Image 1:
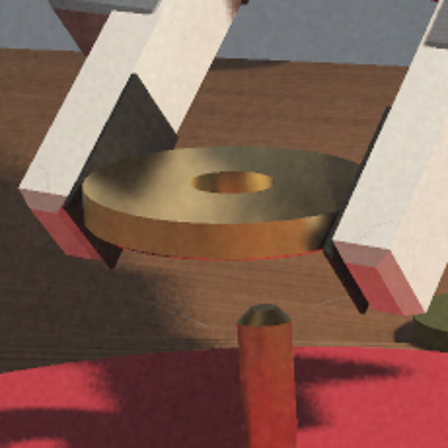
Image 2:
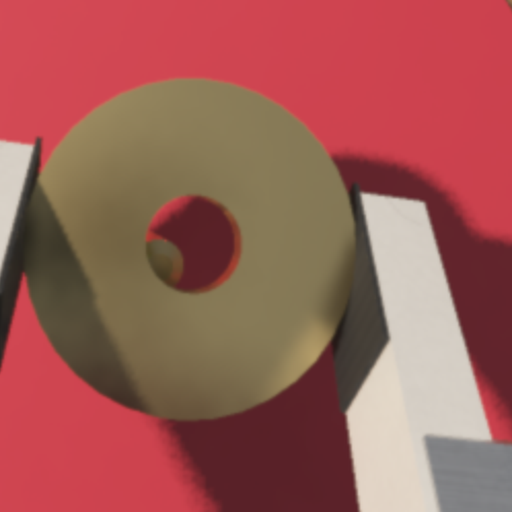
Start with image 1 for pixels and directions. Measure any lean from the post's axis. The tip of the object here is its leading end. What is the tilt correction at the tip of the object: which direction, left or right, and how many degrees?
Right, 2°

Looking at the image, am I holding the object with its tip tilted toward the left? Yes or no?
Yes

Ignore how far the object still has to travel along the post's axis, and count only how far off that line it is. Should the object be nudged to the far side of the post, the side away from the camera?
Yes

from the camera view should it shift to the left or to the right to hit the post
to the right

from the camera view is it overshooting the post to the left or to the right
to the left

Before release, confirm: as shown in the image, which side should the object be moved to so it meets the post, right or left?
Right

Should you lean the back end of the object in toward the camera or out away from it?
away

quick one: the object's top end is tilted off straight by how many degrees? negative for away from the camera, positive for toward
+5°
